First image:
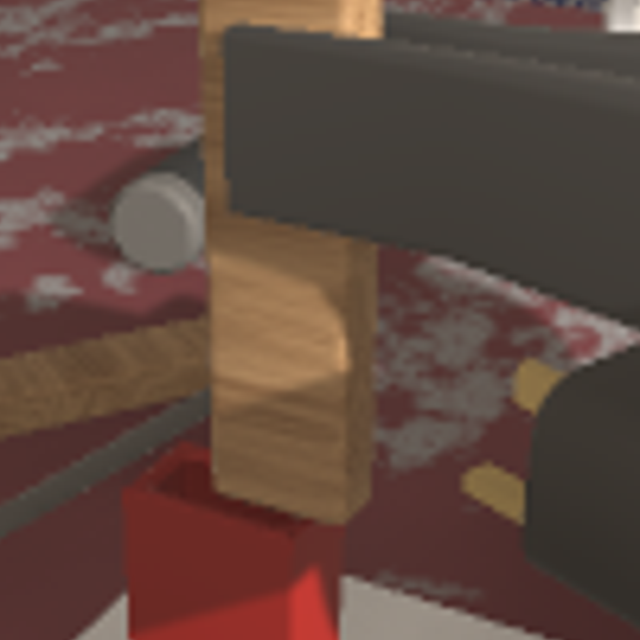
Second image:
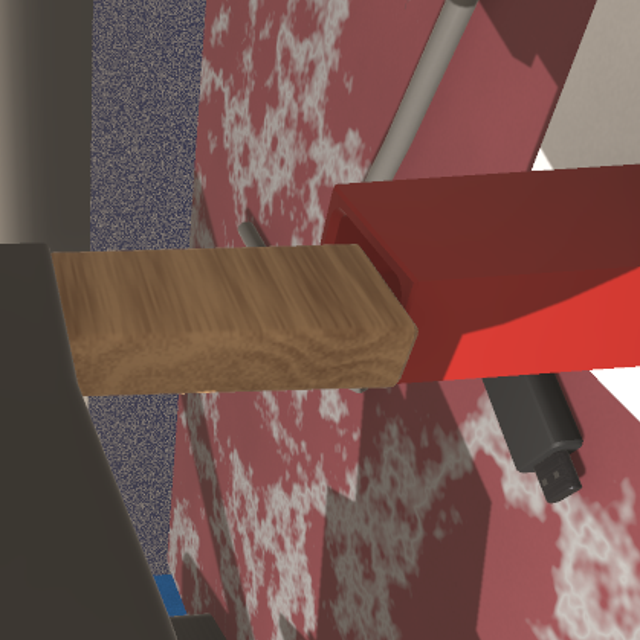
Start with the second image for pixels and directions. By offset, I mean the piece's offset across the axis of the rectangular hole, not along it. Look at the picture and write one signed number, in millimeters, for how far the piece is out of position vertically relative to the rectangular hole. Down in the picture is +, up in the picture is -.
+4.4 mm

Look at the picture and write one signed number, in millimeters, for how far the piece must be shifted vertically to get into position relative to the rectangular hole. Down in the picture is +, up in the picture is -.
-4.4 mm

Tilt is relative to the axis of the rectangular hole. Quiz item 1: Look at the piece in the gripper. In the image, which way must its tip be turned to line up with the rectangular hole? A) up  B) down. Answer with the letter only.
A

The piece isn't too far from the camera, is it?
No, it isn't.

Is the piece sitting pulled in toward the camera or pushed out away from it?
Pulled in toward the camera, 7.2 mm.
